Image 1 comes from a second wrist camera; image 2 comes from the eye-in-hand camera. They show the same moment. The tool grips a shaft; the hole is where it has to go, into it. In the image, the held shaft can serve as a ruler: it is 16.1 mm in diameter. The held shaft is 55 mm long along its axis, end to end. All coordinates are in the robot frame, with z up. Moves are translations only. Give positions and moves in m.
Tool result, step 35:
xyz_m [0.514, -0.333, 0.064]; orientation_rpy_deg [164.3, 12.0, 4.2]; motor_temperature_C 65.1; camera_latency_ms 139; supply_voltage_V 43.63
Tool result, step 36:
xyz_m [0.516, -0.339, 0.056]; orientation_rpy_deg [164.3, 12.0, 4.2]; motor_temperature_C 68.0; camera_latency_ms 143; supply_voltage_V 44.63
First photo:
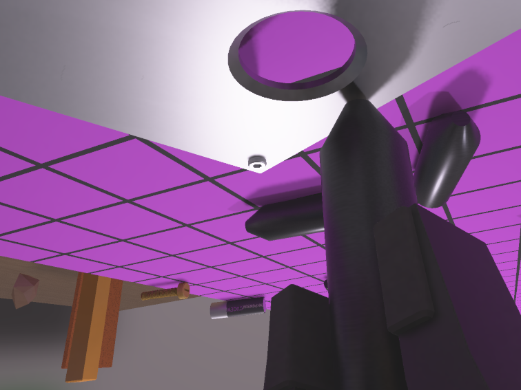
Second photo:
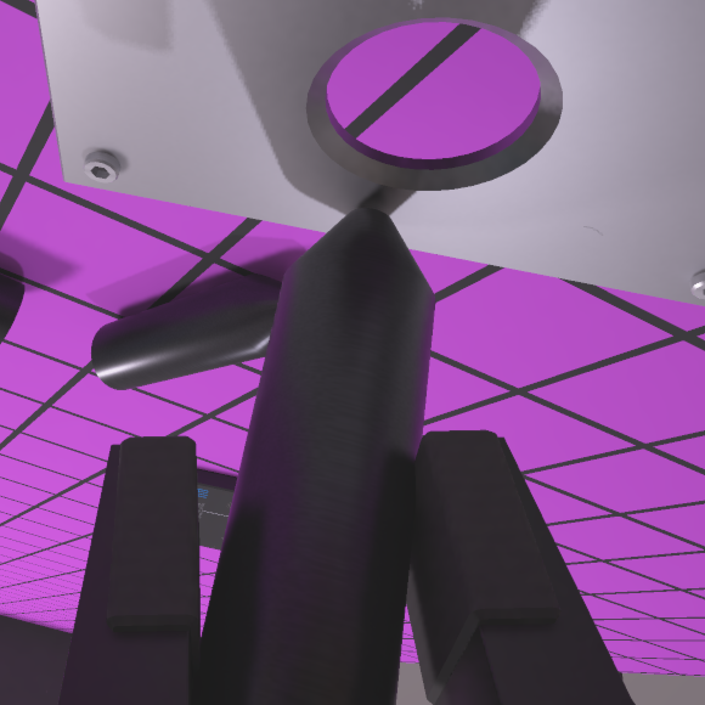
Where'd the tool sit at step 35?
[0.514, -0.333, 0.064]
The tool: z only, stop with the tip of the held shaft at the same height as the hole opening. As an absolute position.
[0.516, -0.339, 0.055]
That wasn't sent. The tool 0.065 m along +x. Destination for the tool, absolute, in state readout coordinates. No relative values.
[0.581, -0.339, 0.056]
